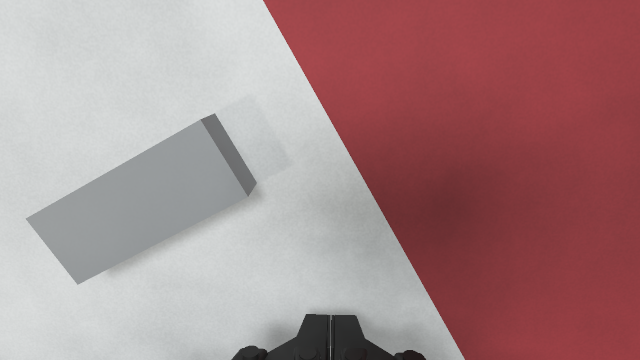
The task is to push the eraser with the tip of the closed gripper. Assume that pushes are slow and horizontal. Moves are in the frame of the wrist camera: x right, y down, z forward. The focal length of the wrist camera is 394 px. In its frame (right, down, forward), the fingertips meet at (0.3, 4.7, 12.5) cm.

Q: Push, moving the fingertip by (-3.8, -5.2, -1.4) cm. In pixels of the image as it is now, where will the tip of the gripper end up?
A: (197, 162)

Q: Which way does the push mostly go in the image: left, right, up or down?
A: up

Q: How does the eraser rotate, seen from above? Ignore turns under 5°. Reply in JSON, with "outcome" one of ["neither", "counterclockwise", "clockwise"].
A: {"outcome": "counterclockwise"}

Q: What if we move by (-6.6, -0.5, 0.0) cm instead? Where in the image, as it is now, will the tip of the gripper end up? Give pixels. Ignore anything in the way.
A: (122, 313)

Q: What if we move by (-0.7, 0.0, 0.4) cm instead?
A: (310, 322)

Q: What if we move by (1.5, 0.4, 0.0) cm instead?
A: (377, 341)
